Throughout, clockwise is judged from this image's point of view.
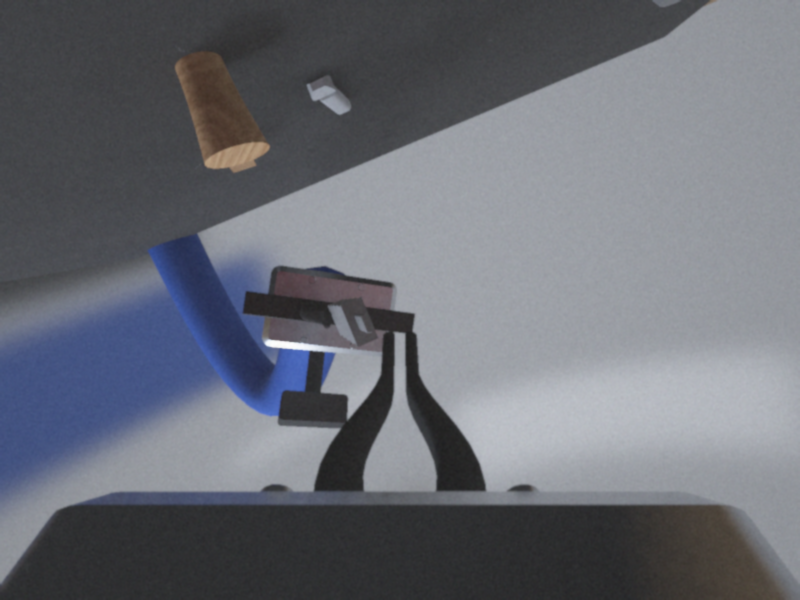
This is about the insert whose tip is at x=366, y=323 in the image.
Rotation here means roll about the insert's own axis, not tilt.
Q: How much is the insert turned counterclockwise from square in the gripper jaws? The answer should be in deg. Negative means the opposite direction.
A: 30
